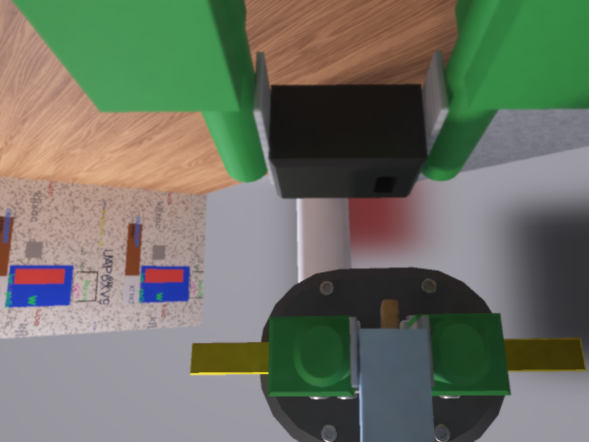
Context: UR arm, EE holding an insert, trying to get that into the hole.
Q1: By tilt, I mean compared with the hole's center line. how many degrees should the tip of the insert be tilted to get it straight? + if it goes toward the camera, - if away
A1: +3°
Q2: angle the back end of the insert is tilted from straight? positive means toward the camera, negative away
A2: +3°
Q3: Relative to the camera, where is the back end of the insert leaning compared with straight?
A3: Toward the camera
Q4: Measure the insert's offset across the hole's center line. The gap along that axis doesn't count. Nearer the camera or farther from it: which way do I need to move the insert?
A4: Nearer the camera.
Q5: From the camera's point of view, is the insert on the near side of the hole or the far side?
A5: The far side.
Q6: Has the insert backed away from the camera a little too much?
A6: Yes
